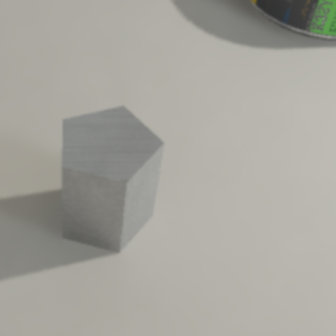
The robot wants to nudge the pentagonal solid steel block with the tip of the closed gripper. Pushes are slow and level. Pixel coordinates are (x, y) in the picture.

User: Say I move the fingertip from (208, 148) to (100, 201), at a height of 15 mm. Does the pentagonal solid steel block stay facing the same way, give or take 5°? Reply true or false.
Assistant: false

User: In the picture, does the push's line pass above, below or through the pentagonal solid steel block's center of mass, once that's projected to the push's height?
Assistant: Below it

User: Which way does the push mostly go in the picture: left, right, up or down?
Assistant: left
